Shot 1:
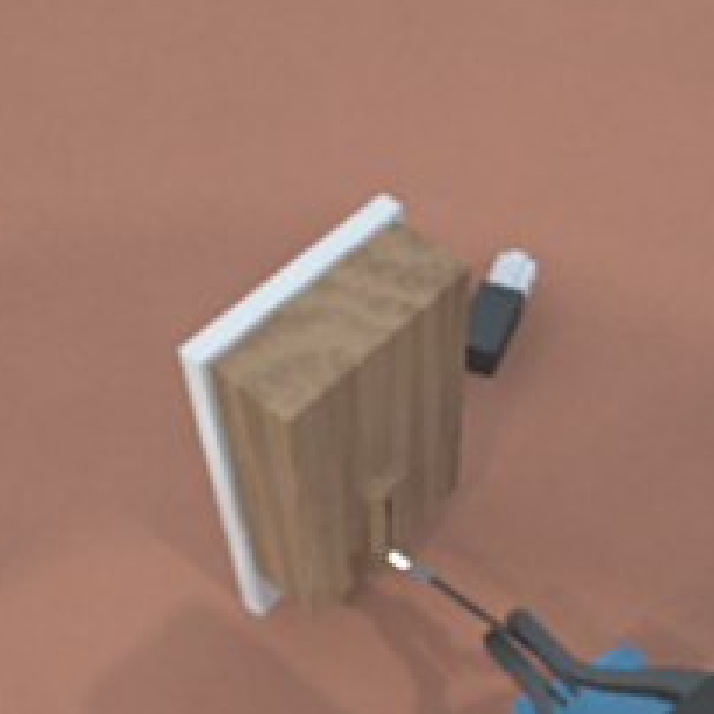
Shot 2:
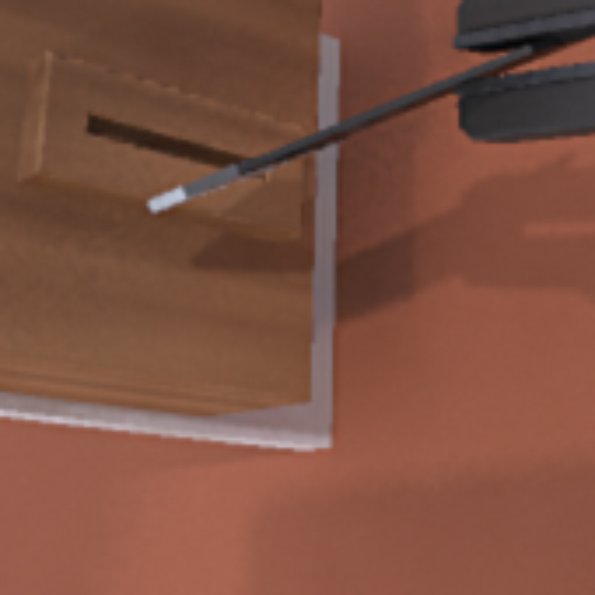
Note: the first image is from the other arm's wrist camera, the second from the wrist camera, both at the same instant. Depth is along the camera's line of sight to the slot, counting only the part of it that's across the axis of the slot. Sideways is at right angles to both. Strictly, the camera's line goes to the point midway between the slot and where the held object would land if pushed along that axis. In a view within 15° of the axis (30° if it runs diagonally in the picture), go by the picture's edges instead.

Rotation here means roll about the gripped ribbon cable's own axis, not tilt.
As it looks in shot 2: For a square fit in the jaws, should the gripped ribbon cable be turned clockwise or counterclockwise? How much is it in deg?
Clockwise, 15°
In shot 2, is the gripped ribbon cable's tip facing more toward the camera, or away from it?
Away
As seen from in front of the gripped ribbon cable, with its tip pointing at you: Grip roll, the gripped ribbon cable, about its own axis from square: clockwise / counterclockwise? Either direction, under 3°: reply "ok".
Clockwise
